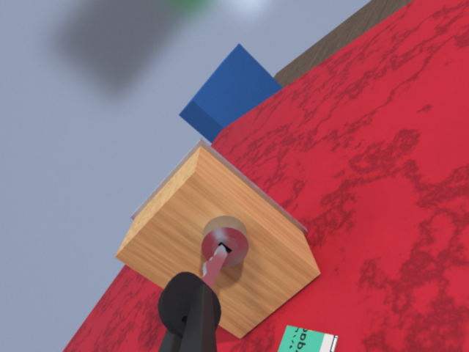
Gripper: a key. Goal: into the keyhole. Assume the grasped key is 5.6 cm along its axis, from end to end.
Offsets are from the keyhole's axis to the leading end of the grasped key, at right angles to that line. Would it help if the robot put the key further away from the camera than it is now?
Yes
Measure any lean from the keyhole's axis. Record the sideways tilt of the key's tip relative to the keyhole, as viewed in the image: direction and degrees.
Right, 16.9°
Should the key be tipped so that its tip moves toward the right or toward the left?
Its tip should move toward the left.
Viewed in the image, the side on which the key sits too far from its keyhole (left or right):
Left
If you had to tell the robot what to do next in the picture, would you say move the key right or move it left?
I'd say move it right.
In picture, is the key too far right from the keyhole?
No
